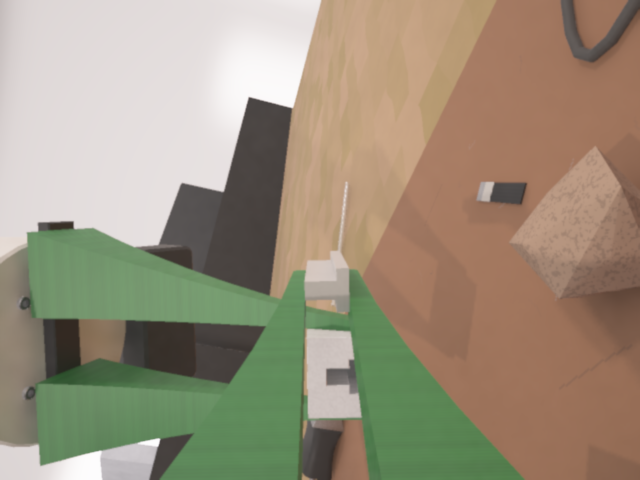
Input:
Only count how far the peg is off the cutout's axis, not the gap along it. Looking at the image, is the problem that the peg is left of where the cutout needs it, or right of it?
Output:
It's left of it.

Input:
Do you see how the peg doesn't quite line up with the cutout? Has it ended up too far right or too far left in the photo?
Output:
It's ended up too far left.

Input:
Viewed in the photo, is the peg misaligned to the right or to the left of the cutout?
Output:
Left

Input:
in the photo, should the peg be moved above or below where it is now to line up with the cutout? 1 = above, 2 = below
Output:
2

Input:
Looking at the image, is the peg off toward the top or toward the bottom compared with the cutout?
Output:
It's off toward the top of the image.
